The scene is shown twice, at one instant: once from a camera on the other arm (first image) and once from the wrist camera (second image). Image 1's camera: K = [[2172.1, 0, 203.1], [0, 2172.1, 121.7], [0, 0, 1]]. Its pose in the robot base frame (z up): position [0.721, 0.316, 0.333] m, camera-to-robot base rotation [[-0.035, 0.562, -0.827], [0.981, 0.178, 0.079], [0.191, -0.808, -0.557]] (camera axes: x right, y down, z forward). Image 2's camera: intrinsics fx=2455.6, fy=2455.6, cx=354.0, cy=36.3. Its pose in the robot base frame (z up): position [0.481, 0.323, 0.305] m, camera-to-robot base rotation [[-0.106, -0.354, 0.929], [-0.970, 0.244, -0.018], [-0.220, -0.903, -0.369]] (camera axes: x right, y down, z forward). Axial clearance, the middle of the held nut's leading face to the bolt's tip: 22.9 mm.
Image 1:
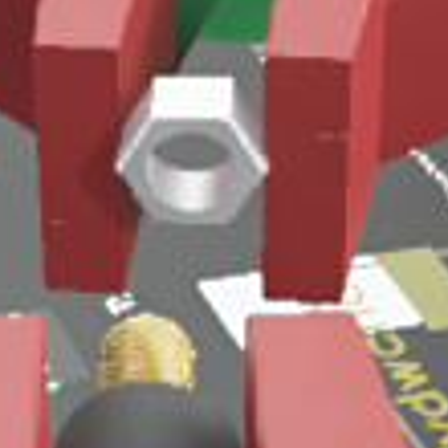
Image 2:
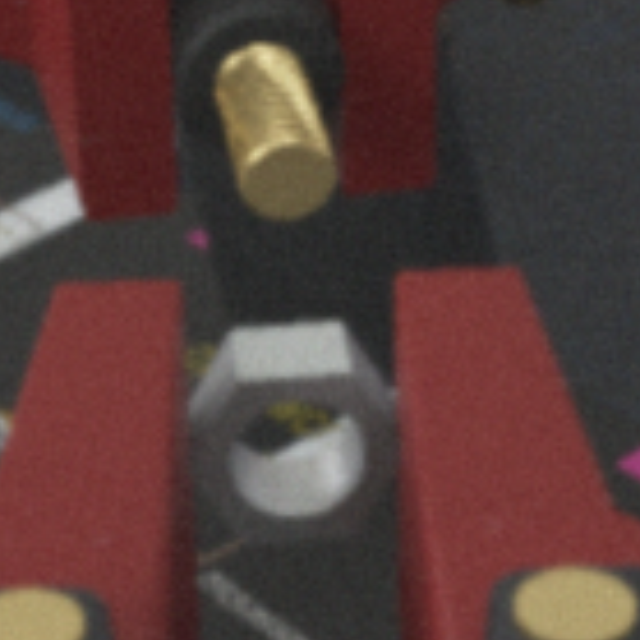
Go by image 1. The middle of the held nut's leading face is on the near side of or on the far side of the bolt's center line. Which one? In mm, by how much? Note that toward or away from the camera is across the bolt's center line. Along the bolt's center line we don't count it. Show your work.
Image 1: leading end at (191, 171), bolt at (146, 354)
Image 2: leading end at (288, 404), bolt at (288, 181)
Let g be the gap along the axis, d the offset away from image 1's camera, and s the offset to the right in image 1
s ≈ 3.5 mm
In image 1 it looks 13.1 mm out along the axis: 0.52 g - 0.86 d + 0.02 s = 13.1
In image 2 it looks 11.0 mm out along the axis: 0.56 g + 0.8 d - 0.19 s = 11.0
Solving: g = 22.8 mm, d = -1.4 mm
Answer: Near side, 1.4 mm

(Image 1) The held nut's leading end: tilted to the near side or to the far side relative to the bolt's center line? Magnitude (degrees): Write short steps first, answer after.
Leading end at (191, 171)
10 mm back along its center line: (195, 101)
If it were straight, that would be at (187, 113)
The difference has a component of 12.6 px to the near side
At about 11.84 px/mm, that's 12.6 / 11.84 = 1.1 mm
Its rear end leans asin(1.1 / 10) = 6° that way, so its leading end points to the far side
Answer: Far side, 6 degrees

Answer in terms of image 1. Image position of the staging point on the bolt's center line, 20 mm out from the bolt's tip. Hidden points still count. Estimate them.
(143, 209)

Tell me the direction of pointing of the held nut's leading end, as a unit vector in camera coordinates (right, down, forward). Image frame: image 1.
[-0.03, 0.52, -0.85]

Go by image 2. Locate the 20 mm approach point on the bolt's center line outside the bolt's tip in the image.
(346, 385)

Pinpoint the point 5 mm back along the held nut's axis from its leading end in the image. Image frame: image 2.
(297, 458)

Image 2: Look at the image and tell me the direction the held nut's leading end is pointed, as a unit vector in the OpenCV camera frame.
[-0.11, -0.40, 0.91]

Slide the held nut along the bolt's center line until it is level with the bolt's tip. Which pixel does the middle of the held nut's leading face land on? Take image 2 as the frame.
(230, 165)

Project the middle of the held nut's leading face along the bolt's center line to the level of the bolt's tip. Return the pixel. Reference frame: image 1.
(201, 332)

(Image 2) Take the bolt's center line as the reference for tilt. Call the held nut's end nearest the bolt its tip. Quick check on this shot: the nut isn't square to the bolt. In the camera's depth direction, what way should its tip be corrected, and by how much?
Toward the camera, 7°

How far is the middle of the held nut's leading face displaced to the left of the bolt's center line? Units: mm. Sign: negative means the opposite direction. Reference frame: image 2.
+3.1

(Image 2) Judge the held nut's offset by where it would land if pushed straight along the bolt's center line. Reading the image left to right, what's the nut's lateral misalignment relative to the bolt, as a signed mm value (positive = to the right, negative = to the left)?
-3.1 mm
